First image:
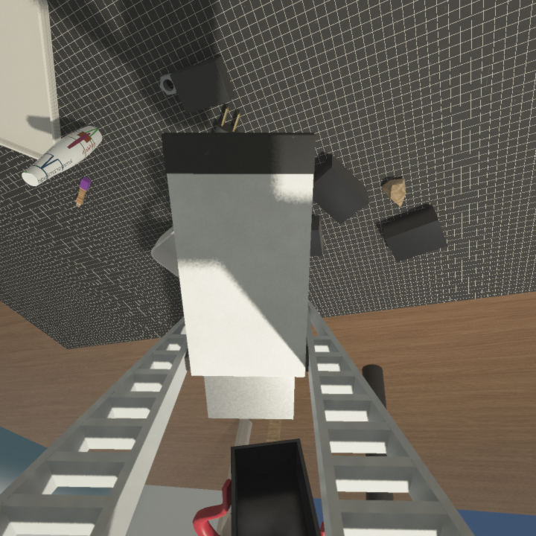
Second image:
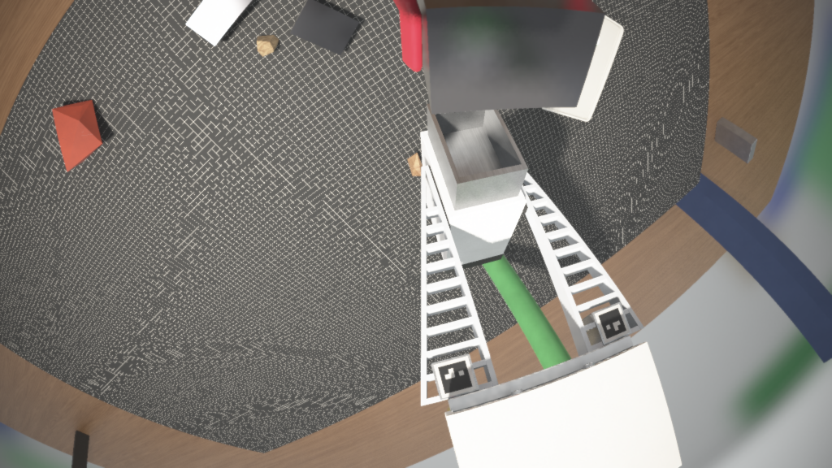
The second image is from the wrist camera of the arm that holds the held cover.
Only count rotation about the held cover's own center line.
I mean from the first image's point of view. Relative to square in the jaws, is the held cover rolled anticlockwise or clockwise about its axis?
Anticlockwise

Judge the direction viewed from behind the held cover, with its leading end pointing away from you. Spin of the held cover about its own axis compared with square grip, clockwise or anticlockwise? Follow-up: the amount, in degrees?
30° clockwise

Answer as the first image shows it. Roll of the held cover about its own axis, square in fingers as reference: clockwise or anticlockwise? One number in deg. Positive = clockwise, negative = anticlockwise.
-30

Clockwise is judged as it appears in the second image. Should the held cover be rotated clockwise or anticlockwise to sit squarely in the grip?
Anticlockwise
